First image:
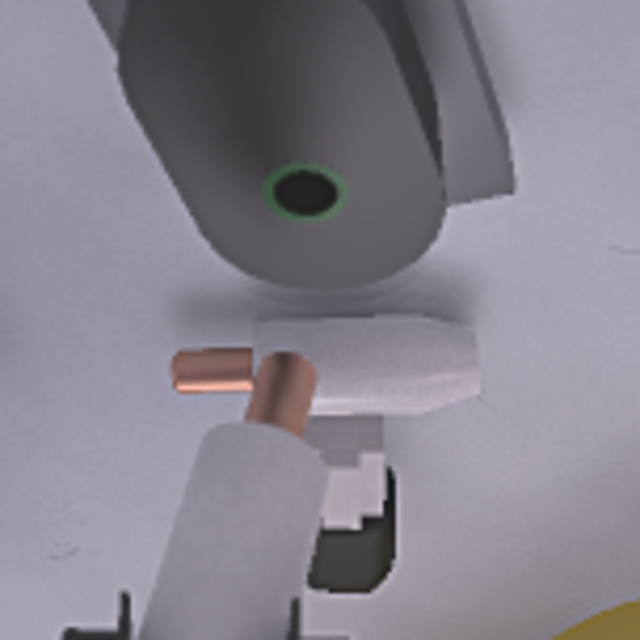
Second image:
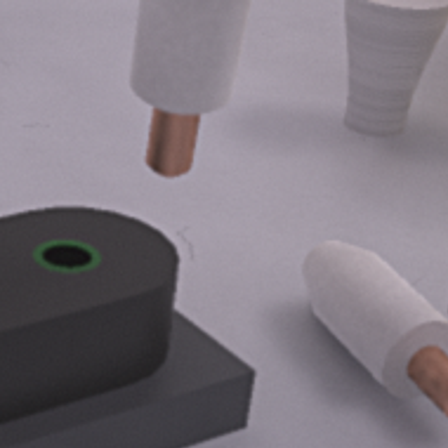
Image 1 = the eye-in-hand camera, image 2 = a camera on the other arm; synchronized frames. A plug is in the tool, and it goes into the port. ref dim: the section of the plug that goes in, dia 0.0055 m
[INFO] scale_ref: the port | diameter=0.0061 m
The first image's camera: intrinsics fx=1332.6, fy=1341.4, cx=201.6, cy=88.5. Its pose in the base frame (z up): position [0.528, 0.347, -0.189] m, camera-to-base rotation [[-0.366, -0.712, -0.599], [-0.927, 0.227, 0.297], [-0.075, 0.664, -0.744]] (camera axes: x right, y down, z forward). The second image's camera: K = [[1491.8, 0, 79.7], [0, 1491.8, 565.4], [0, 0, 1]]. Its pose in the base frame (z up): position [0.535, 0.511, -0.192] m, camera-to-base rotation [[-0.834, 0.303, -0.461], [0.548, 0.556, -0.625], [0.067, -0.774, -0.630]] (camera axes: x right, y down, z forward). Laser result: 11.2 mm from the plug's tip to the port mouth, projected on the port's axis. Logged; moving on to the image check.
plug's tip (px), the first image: x=290, y=364
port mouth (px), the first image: x=305, y=193
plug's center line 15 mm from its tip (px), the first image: x=252, y=504
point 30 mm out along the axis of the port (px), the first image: x=298, y=476
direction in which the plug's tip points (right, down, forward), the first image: [0.26, -0.63, 0.73]
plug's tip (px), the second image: x=167, y=167
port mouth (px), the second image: x=67, y=256
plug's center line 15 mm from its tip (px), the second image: x=186, y=51
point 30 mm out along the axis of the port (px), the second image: x=84, y=3
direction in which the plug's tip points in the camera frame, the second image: [-0.09, 0.64, 0.76]
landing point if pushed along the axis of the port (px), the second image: x=158, y=255
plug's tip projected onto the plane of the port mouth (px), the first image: x=293, y=271
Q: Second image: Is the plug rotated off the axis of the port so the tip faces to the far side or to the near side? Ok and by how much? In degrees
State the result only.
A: far side, 11°
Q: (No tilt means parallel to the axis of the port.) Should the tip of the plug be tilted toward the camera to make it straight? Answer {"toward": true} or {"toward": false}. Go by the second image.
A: {"toward": true}
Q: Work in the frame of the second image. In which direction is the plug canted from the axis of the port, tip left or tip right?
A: left
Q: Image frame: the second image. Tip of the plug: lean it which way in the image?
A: Right
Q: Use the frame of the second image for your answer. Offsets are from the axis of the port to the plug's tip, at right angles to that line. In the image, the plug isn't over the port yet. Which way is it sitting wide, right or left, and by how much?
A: Right, 10.9 mm
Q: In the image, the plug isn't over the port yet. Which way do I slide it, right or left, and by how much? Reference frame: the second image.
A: Left, 10.9 mm
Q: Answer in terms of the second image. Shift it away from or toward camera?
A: Toward
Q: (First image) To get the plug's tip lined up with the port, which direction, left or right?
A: right
